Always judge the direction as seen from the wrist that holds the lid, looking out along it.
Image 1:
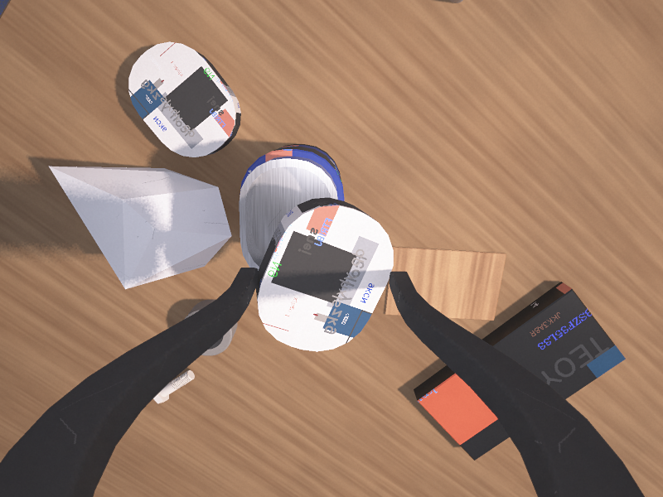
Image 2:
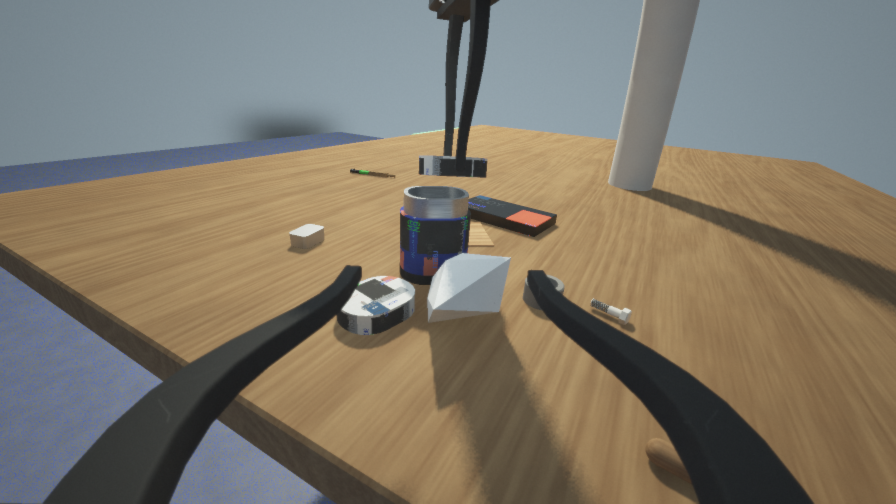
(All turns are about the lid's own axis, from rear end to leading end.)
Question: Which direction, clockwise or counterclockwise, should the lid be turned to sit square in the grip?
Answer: counterclockwise

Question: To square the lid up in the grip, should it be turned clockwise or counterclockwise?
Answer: counterclockwise

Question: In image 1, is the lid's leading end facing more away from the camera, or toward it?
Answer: away
